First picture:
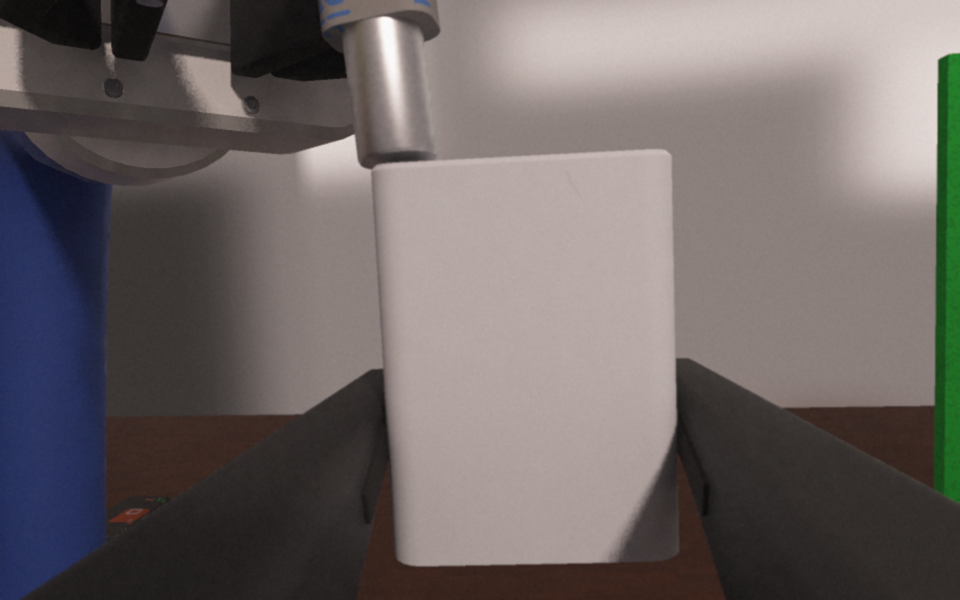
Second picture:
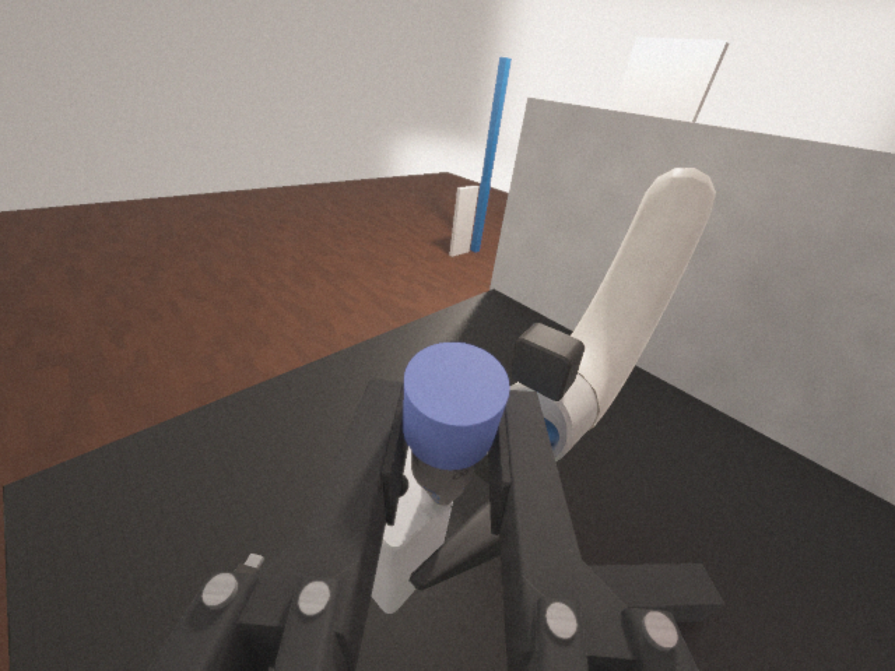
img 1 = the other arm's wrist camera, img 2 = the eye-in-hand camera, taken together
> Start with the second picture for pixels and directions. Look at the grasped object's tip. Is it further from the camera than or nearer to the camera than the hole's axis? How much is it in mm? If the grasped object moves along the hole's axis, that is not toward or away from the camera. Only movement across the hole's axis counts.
nearer, 6 mm
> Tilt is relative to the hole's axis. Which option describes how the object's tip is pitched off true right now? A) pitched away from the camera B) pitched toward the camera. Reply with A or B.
A
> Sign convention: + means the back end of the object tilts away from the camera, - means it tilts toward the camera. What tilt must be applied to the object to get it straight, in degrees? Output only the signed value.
+9
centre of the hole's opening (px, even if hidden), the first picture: (514, 165)
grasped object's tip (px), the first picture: (398, 160)
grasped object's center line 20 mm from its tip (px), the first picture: (381, 24)
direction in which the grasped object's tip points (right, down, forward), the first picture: [0.13, 0.99, -0.04]
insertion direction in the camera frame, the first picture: [0.05, 0.99, 0.11]
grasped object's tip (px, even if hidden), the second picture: (435, 502)
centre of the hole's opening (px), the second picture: (393, 484)
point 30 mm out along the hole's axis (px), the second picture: (396, 431)
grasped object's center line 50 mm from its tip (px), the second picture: (448, 428)
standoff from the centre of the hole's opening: 1 mm
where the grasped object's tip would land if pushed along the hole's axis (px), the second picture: (435, 503)
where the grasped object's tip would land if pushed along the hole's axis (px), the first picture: (399, 168)
